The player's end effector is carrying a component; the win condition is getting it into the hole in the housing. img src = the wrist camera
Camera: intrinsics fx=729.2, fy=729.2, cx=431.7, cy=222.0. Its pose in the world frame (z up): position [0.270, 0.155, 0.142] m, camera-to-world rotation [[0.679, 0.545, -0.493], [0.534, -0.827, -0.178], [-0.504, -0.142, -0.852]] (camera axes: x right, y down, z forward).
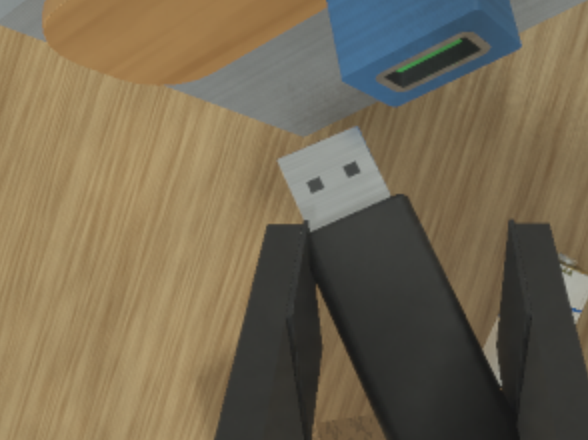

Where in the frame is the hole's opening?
(432, 63)
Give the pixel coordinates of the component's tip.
(318, 146)
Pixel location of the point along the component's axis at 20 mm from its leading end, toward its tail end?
(378, 275)
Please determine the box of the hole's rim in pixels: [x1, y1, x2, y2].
[382, 35, 482, 88]
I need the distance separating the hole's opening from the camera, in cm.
9.6 cm
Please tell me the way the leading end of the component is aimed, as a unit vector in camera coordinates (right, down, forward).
[-0.43, -0.88, 0.21]
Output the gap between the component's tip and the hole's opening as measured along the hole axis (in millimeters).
4 mm
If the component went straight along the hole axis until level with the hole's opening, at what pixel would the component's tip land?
(314, 122)
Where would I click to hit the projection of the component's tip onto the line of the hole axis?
(438, 89)
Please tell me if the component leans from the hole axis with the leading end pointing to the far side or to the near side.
Near side
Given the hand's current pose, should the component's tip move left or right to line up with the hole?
Right
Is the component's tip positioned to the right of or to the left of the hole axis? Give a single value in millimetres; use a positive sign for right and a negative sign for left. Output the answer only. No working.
-17
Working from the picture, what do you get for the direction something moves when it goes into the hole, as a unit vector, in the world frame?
[-0.79, 0.62, 0.00]
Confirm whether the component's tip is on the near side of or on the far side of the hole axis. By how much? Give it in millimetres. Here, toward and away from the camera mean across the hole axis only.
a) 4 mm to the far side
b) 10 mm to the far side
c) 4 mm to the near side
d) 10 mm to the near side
b
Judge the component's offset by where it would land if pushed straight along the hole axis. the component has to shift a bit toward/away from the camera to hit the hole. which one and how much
toward, 10 mm
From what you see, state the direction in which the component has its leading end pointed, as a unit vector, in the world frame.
[-0.87, 0.46, 0.17]
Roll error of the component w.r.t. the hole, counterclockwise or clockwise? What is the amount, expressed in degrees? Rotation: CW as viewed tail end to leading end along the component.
Clockwise, 32.9°
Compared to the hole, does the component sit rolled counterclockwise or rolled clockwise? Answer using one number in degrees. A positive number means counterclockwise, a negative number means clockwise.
-32.9
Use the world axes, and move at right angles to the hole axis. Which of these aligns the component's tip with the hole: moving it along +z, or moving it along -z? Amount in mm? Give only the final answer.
0 mm
